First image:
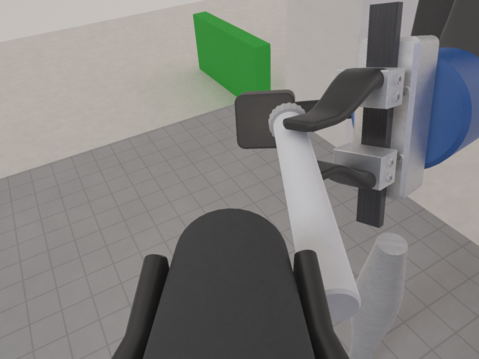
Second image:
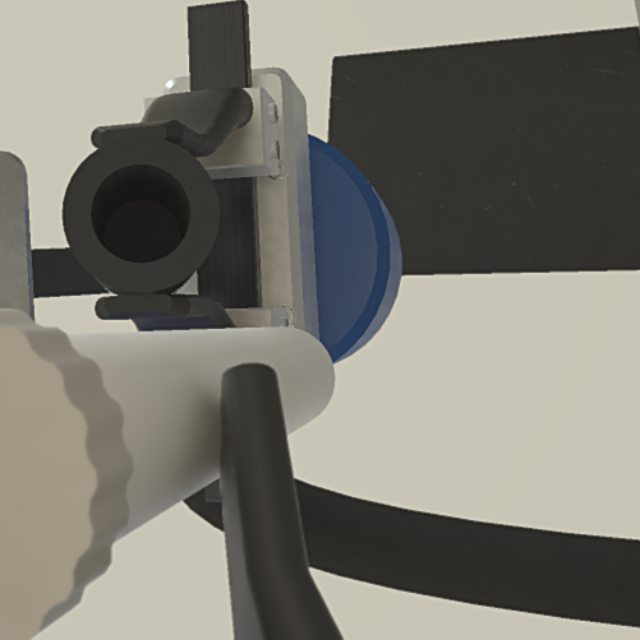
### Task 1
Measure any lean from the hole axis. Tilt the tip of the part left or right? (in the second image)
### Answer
Left
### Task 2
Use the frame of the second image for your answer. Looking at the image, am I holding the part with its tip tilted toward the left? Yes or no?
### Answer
No
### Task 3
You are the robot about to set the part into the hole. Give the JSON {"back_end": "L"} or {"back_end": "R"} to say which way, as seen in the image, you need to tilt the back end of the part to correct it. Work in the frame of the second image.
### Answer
{"back_end": "R"}
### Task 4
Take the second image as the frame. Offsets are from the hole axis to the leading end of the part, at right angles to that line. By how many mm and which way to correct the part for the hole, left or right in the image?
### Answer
21.2 mm left
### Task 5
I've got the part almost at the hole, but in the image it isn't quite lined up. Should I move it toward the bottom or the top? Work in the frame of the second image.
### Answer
top
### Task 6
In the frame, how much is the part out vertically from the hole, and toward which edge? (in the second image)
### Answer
25.0 mm, toward the bottom edge
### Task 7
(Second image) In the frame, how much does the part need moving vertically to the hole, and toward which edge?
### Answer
25.0 mm, toward the top edge
